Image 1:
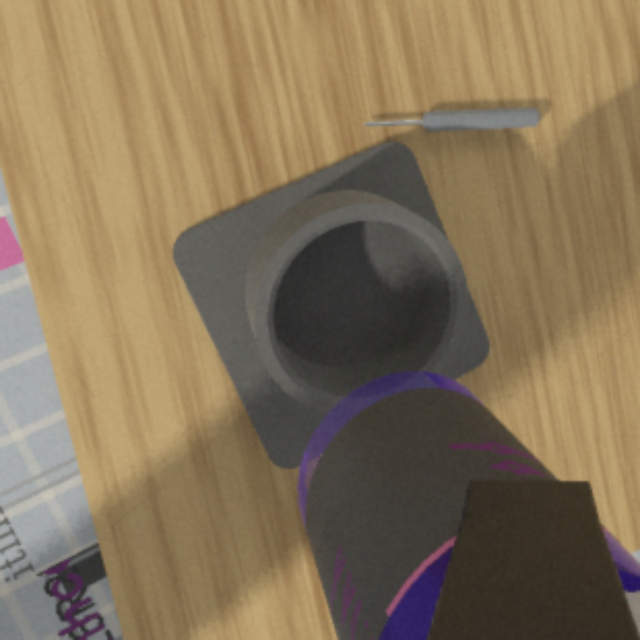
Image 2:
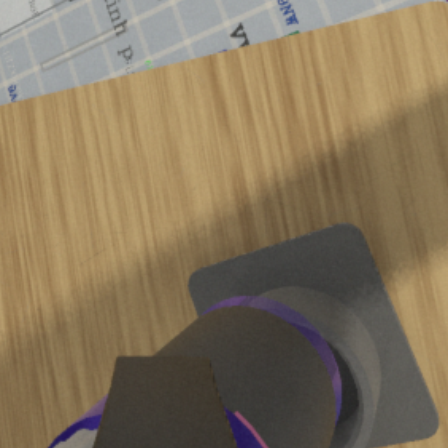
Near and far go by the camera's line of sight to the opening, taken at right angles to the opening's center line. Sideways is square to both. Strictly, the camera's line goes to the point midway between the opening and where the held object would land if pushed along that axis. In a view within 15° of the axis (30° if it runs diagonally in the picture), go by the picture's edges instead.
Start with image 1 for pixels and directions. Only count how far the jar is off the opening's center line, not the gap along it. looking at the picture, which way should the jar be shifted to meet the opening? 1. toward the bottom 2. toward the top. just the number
2
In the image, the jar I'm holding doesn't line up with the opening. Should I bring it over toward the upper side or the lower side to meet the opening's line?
upper
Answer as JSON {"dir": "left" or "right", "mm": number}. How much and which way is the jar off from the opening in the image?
{"dir": "left", "mm": 3.5}
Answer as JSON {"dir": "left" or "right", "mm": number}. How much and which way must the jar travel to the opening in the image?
{"dir": "right", "mm": 3.5}
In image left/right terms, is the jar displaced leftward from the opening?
Yes
